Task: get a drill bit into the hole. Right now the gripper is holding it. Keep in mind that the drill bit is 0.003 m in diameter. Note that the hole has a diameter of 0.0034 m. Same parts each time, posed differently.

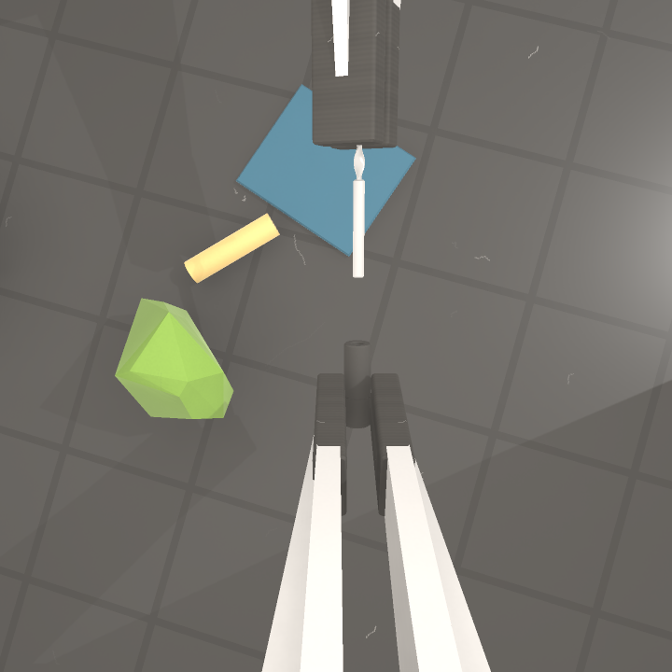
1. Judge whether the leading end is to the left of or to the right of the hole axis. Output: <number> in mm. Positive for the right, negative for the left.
0.0

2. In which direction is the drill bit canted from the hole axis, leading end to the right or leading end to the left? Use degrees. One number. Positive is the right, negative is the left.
0

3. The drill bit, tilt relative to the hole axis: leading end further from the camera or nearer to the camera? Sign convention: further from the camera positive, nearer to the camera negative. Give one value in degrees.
0

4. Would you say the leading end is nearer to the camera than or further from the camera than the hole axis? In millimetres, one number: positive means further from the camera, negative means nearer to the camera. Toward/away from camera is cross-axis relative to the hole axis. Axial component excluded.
0.0

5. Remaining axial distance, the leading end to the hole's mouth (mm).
18.4 mm

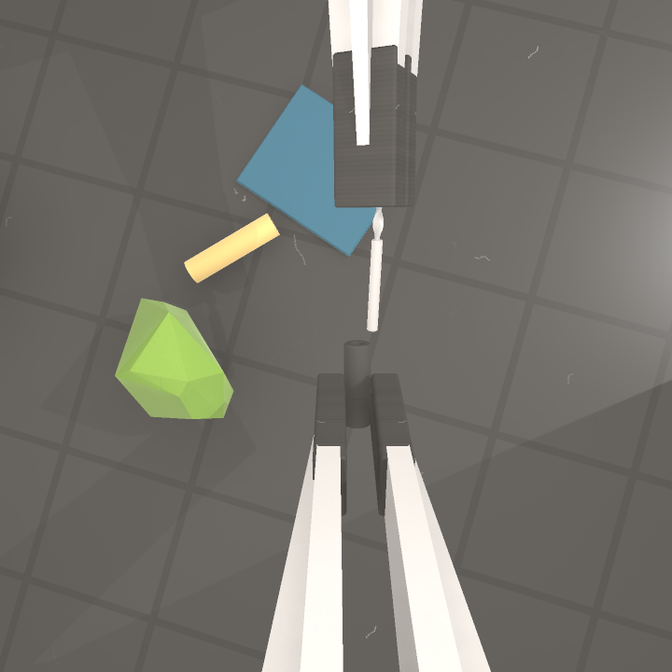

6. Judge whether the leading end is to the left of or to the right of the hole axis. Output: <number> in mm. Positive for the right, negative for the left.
4.0

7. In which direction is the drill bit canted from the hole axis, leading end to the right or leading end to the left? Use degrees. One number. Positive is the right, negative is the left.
-2

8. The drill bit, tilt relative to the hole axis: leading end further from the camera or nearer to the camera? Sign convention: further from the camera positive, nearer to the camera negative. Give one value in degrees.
1

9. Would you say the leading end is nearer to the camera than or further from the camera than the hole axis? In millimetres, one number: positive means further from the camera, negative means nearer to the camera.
3.1

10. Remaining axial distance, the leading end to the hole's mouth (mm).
2.9 mm

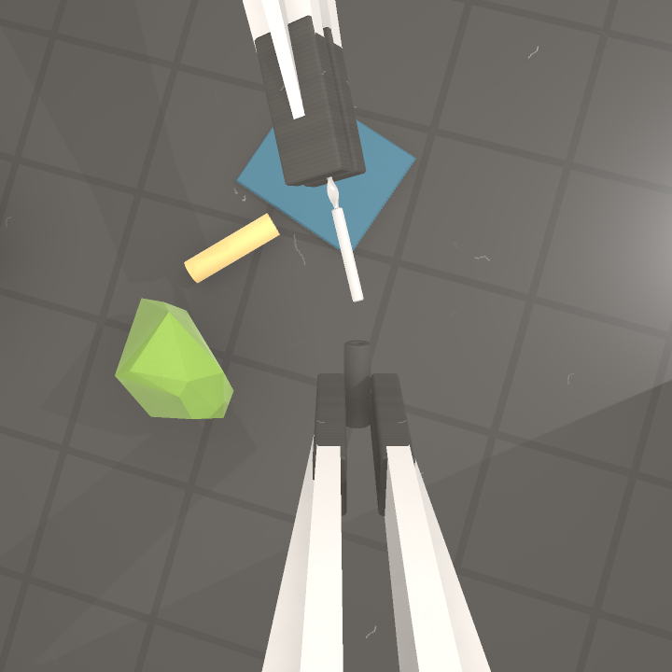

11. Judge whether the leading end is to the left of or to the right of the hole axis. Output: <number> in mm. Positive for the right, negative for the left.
0.1

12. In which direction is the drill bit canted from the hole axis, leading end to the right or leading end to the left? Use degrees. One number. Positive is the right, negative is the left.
14

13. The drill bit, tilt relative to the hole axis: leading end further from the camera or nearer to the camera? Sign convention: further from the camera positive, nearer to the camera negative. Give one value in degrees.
-9

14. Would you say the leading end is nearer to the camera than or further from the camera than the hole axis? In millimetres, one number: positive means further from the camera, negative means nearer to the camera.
-1.3

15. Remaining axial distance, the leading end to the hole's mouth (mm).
12.1 mm
